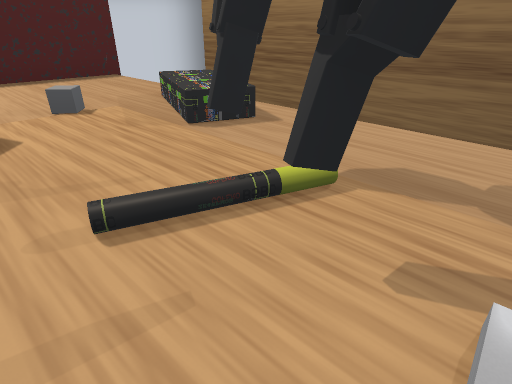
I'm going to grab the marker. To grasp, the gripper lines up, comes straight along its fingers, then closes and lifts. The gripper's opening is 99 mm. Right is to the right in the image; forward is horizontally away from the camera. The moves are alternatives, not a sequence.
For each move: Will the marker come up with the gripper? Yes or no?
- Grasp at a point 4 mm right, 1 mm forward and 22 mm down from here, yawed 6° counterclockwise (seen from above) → No
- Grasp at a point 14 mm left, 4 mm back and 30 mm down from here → Yes
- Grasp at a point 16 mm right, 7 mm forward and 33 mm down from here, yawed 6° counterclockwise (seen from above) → Yes
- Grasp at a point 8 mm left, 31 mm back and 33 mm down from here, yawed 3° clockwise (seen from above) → Yes
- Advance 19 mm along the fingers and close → No
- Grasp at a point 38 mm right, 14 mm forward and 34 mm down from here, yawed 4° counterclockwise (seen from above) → Yes
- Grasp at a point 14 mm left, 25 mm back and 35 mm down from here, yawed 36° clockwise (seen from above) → Yes
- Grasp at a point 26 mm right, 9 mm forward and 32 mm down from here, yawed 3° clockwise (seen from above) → Yes
